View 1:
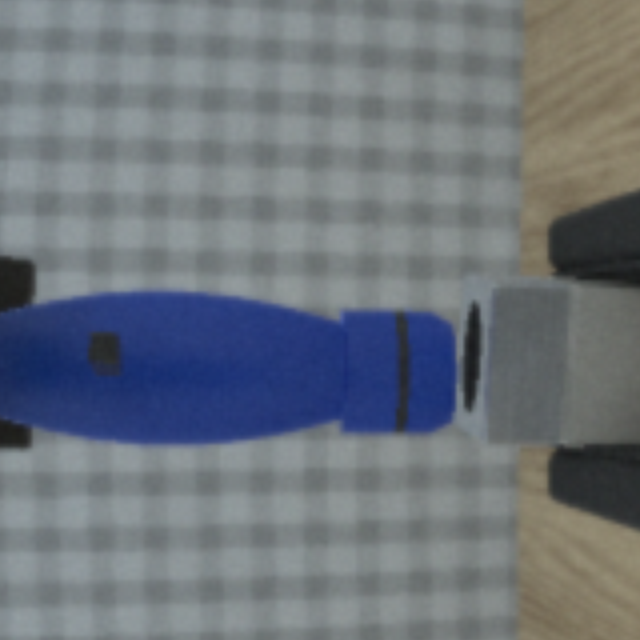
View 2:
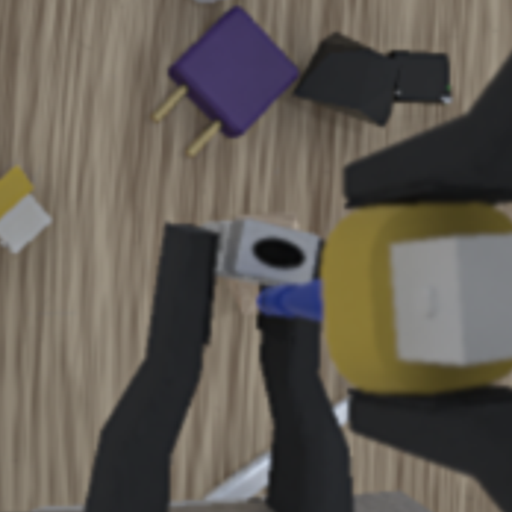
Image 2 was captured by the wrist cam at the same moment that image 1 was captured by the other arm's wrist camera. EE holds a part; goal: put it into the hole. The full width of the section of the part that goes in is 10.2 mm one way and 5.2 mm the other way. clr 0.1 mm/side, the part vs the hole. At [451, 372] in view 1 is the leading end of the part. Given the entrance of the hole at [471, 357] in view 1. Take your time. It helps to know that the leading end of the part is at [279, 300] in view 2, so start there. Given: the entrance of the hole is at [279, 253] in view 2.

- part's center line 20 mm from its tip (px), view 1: [208, 368]

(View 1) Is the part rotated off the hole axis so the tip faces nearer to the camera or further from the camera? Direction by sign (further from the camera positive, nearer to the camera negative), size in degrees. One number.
-3

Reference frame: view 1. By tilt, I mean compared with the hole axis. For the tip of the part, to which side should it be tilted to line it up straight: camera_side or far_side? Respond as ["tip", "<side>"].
["tip", "far_side"]
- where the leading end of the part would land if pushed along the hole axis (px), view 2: [269, 299]

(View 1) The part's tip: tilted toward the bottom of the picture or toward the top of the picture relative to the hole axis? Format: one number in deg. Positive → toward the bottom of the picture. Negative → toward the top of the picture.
0

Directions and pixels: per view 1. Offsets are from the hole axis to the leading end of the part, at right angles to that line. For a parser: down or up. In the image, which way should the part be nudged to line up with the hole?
up

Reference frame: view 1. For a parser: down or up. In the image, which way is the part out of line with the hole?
down
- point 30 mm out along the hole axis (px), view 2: [364, 253]
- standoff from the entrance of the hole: 4.3 mm
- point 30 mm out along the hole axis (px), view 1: [135, 349]
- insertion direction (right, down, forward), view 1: [0.92, 0.02, 0.38]

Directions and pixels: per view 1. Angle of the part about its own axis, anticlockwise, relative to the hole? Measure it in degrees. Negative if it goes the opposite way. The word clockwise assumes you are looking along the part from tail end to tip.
15
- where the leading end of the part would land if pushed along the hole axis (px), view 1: [499, 373]

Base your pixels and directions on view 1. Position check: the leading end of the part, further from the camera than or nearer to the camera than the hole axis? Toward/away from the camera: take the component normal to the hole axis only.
nearer

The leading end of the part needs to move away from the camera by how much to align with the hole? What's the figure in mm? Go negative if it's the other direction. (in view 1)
7.9
